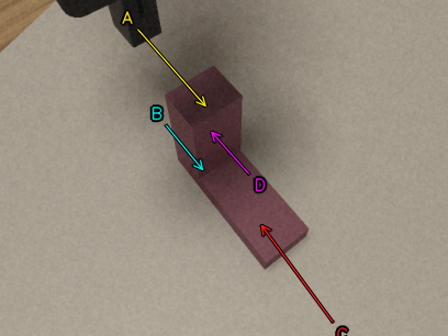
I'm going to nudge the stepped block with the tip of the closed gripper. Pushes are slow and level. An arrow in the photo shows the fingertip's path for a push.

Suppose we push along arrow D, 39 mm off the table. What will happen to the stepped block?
It slides along with almost no turn.
